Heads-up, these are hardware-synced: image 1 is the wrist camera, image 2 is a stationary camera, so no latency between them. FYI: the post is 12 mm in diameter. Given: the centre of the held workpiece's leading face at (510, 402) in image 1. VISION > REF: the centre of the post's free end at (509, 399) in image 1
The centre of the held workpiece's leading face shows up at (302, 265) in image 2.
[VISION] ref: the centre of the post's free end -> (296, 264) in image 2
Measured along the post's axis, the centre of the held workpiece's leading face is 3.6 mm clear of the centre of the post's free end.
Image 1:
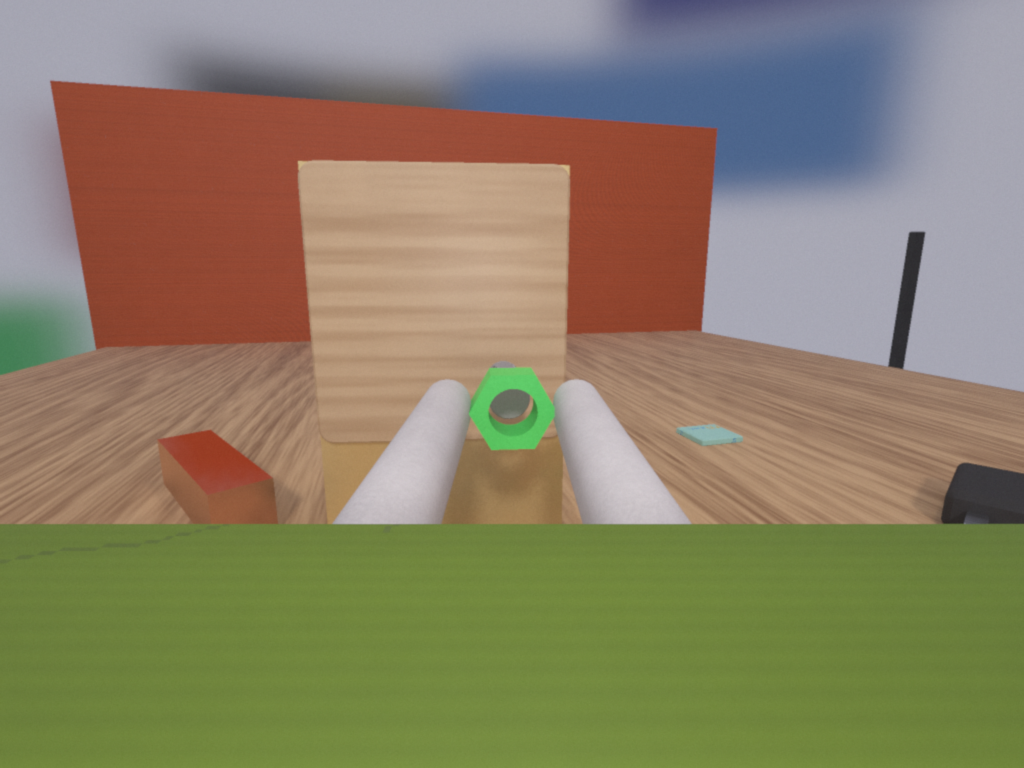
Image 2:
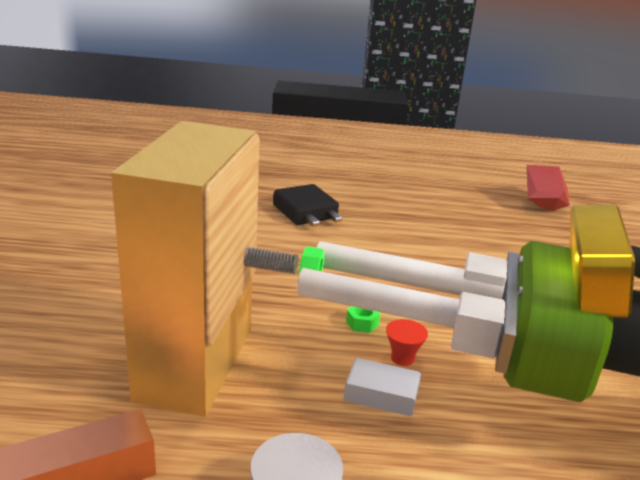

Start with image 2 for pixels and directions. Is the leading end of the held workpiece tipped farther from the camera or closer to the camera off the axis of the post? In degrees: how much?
0°
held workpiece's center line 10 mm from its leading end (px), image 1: (513, 412)
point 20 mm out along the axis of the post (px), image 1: (515, 419)
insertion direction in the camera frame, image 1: [-0.07, -0.21, 0.97]
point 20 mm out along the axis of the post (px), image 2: (331, 270)
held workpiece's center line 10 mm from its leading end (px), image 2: (320, 268)
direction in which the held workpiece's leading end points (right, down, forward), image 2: [-0.98, -0.16, 0.12]
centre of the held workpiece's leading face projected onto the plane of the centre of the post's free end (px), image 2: (296, 264)
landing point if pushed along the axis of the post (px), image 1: (509, 399)
